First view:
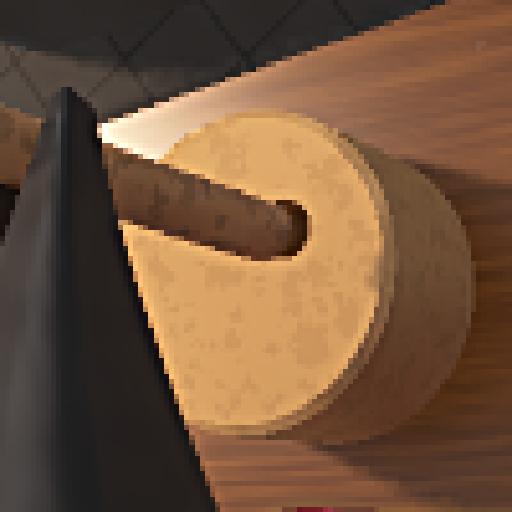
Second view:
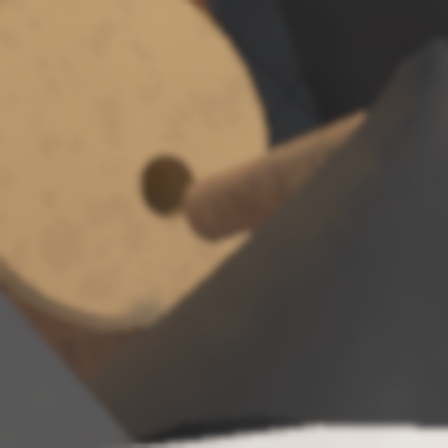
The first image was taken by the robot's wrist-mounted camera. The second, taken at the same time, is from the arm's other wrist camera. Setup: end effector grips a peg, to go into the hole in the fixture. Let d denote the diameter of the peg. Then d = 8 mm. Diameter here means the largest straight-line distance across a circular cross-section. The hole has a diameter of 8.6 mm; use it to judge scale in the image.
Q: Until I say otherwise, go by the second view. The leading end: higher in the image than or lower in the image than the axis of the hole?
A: Lower
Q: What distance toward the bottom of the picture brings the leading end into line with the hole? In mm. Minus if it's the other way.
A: -4
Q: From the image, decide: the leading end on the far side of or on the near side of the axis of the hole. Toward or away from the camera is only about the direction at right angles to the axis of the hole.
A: Near side
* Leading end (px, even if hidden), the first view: [266, 232]
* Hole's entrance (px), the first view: [283, 229]
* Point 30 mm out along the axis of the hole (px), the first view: [165, 190]
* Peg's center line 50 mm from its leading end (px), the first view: [13, 149]
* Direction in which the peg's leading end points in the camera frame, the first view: [0.57, 0.24, 0.79]
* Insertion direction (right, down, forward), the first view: [0.53, 0.23, 0.82]
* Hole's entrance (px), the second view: [168, 186]
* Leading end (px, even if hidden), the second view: [209, 211]
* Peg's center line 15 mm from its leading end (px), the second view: [278, 185]
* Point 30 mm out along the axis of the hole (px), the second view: [299, 145]
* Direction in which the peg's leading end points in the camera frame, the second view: [-0.66, 0.25, 0.71]
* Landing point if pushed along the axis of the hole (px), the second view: [157, 225]
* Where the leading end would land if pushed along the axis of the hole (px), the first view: [312, 247]
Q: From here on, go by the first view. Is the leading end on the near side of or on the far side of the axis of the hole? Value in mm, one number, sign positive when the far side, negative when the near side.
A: -5
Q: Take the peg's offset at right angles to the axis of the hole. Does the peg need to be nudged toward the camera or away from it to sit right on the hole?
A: Away from it
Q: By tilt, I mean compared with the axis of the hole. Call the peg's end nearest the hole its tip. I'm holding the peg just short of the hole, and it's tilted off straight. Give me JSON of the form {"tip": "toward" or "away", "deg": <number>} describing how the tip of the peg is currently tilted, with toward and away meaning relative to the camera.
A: {"tip": "toward", "deg": 3}
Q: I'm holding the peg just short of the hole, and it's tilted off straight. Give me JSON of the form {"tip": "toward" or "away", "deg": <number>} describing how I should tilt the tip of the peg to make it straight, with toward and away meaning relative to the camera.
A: {"tip": "away", "deg": 3}
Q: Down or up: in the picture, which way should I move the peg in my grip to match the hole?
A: up
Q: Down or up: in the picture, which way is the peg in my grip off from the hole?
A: down
